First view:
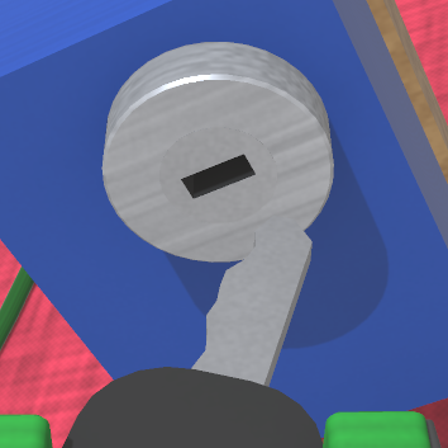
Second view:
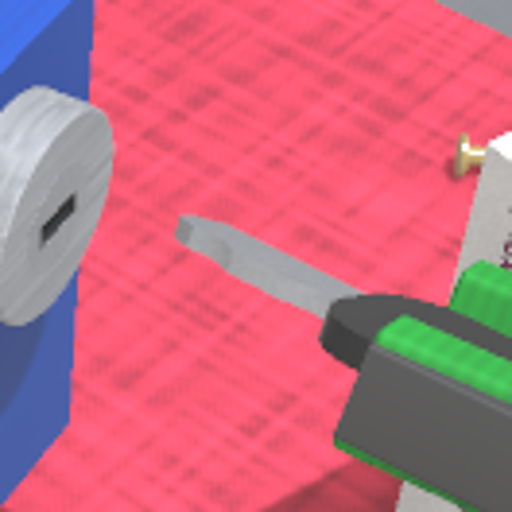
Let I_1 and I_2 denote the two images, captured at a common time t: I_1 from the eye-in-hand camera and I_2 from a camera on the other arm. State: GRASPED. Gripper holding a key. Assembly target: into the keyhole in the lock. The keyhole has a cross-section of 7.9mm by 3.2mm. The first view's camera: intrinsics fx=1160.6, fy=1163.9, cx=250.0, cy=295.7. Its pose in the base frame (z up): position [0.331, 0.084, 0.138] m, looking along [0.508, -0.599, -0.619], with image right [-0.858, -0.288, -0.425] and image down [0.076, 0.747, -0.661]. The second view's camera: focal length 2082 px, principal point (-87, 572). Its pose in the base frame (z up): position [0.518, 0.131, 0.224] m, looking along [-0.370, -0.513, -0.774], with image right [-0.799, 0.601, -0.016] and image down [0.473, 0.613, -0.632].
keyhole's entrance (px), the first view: (218, 176)
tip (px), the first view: (283, 226)
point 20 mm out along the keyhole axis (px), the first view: (218, 297)
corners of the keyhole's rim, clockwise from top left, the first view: (180, 178), (244, 153), (256, 174), (193, 199)
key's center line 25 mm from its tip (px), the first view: (218, 398)
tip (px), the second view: (182, 225)
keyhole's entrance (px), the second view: (57, 219)
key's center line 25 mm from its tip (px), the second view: (359, 315)
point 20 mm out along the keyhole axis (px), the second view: (215, 284)
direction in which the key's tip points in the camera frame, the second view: [-0.68, -0.47, 0.56]
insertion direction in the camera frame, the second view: [-0.84, -0.41, 0.36]
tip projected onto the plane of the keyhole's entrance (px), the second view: (89, 188)
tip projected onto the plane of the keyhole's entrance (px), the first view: (278, 157)

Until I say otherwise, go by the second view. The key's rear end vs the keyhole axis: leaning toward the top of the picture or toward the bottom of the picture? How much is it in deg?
down, 4 degrees

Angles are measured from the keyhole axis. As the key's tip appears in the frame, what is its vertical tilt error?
Tip tilted up

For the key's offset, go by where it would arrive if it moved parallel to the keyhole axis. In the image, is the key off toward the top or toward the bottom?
Top

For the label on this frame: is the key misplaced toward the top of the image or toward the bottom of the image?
Top

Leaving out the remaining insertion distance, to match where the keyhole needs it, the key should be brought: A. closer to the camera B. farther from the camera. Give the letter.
A

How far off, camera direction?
5.5 mm too far from the camera.

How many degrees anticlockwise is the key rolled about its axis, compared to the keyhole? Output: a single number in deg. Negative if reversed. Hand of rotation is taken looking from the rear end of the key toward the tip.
-27

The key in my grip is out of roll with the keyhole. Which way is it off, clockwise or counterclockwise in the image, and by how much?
Clockwise, by 27°.

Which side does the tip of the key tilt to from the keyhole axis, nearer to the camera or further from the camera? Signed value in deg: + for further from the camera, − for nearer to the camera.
15
